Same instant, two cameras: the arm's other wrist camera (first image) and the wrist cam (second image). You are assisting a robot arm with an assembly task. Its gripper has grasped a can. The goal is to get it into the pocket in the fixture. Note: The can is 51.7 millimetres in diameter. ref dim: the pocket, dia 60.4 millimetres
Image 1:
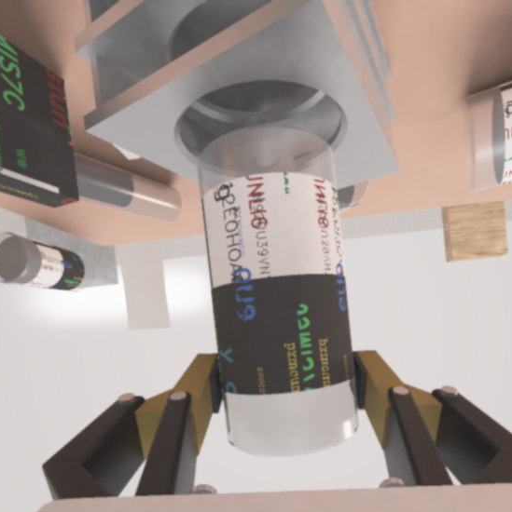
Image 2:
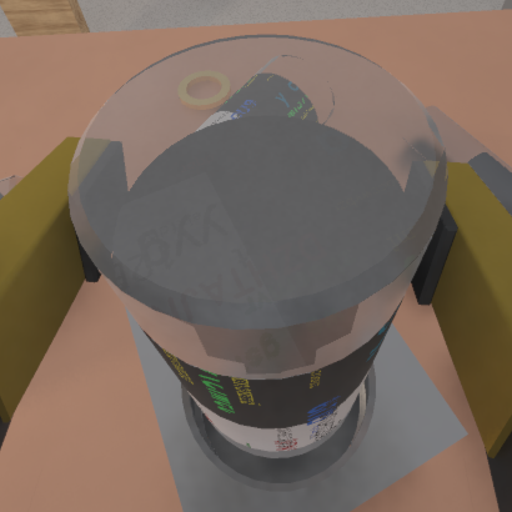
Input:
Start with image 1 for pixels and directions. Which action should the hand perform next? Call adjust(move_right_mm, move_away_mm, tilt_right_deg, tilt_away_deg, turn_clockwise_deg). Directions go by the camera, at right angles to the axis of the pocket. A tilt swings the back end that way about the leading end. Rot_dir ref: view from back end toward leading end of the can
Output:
adjust(-0.3, -0.6, 0, 0, 0)
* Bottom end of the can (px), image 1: (265, 161)
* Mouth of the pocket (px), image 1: (262, 141)
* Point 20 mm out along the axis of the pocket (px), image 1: (268, 194)
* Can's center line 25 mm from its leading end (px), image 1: (272, 226)
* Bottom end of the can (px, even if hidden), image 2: (276, 362)
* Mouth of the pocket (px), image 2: (277, 371)
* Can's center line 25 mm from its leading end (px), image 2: (273, 336)
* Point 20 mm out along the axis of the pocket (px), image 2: (275, 352)
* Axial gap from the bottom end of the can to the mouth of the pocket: 7.3 mm
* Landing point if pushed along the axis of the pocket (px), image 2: (276, 369)
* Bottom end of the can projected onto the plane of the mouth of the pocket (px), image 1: (263, 142)
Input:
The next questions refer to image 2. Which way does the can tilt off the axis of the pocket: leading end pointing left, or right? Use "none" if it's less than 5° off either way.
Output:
none
